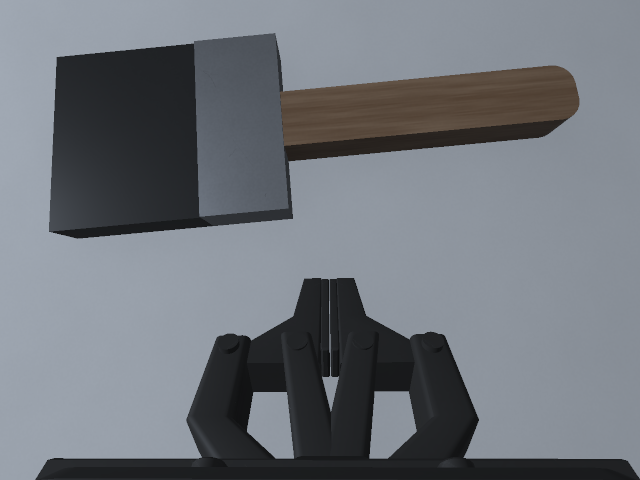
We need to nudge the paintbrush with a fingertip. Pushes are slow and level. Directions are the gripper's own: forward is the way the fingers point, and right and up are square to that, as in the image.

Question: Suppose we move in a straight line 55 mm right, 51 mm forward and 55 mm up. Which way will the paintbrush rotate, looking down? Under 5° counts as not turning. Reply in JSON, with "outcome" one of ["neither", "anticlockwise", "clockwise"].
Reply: {"outcome": "anticlockwise"}
